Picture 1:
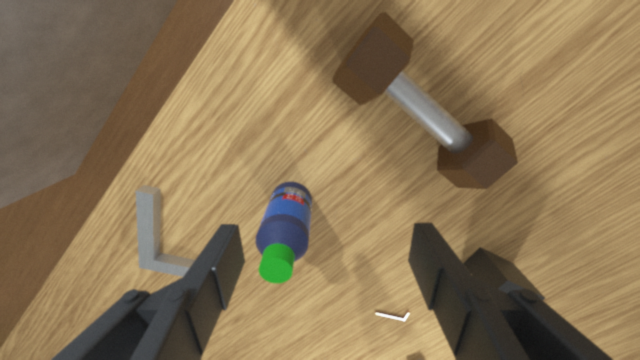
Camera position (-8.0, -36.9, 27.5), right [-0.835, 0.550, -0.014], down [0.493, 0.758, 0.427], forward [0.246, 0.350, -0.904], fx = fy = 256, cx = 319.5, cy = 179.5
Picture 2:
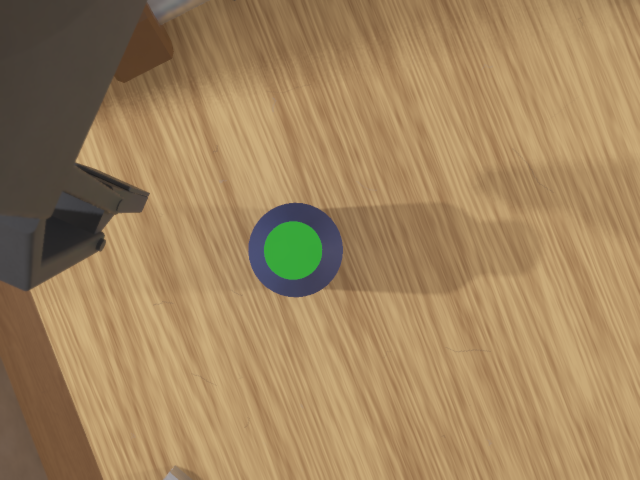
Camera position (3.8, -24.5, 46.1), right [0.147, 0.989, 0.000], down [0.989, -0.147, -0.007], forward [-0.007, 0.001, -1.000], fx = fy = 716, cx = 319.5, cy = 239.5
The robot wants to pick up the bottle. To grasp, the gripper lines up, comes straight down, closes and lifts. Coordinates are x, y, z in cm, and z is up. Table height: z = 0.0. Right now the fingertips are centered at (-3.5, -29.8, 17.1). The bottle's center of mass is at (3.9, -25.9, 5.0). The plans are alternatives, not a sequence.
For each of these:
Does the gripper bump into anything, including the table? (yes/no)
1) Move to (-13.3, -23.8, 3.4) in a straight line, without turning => yes
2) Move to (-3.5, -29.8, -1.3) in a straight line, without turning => yes
